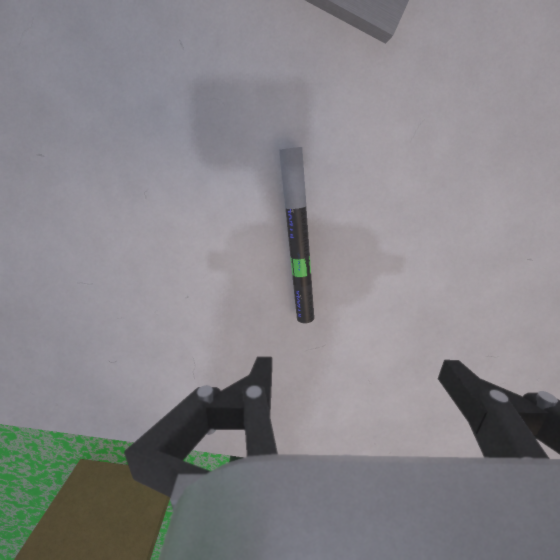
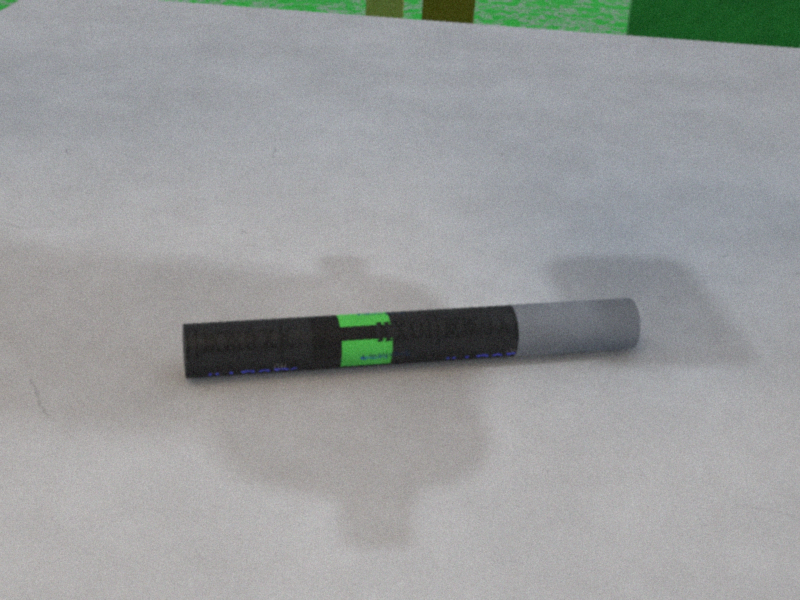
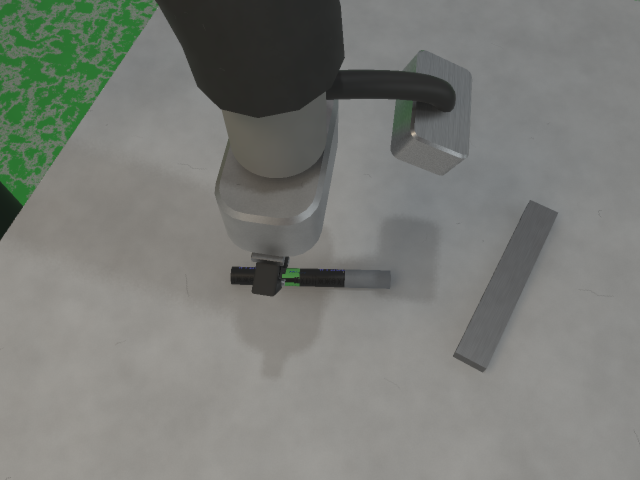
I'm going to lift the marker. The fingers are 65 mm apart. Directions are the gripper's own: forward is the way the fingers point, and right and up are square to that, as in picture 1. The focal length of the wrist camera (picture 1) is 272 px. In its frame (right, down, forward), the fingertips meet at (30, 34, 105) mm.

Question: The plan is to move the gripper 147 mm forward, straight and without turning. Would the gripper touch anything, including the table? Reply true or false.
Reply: true

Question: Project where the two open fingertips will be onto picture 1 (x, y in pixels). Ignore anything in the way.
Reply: (277, 248) and (351, 249)

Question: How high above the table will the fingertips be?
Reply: -10 mm
